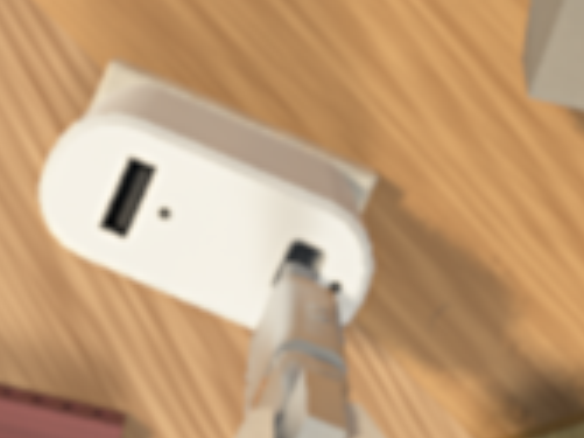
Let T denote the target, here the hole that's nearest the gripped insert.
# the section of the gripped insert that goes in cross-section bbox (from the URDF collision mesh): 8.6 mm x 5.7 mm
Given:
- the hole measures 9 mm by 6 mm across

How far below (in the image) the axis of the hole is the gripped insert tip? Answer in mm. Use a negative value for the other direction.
2.9

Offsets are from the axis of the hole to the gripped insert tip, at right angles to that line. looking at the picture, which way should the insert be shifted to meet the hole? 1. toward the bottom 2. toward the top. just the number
2

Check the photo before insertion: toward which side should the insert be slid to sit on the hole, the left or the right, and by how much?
The right, 1.2 mm

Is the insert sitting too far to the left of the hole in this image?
Yes
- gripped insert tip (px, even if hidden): (291,291)
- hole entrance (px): (299,271)
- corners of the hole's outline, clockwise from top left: (293,236), (329,252), (305,305), (269,289)
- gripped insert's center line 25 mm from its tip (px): (294,339)
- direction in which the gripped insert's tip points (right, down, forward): [-0.04, -0.09, 1.00]

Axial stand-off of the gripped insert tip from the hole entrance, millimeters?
Unclear when looking along the axis: probably 0 to 9 mm. A look from the side would settle it.
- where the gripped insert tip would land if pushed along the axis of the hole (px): (291,289)
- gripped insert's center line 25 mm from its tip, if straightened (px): (294,339)
